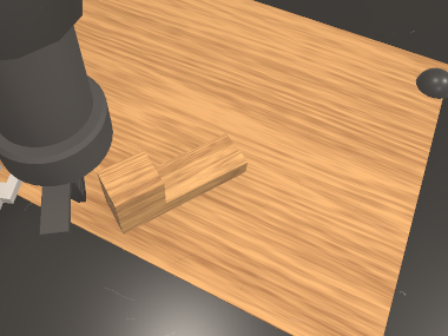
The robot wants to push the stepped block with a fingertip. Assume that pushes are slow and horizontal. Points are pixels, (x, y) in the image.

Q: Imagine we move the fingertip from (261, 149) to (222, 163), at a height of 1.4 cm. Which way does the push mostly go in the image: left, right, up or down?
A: left

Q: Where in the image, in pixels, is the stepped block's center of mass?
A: (160, 183)

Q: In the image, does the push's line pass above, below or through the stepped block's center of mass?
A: Through it

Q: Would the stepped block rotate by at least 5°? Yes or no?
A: No
